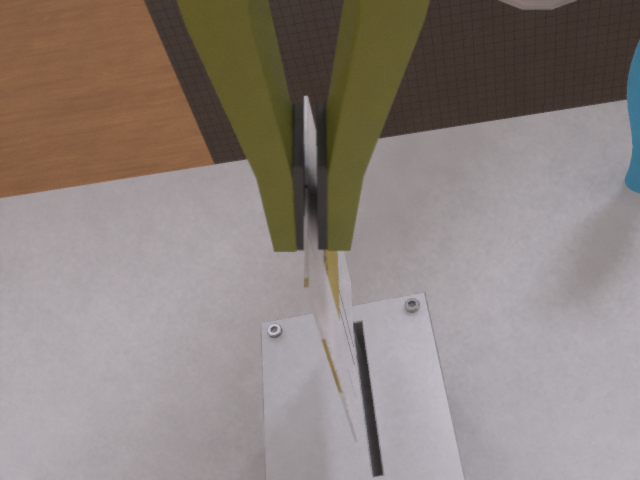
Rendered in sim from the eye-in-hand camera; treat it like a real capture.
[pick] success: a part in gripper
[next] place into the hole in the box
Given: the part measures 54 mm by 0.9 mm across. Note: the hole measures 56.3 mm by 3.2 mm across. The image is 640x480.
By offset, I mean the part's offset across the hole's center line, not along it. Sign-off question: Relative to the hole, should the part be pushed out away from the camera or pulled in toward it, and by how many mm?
In toward the camera, 2.6 mm
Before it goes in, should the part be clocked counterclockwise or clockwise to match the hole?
counterclockwise
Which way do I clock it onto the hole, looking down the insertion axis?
Counterclockwise
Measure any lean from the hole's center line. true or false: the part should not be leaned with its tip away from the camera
true
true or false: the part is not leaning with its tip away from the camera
false
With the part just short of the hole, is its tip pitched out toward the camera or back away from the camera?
Back away from the camera
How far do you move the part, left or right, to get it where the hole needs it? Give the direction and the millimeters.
0.7 mm right
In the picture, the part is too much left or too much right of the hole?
Too much left
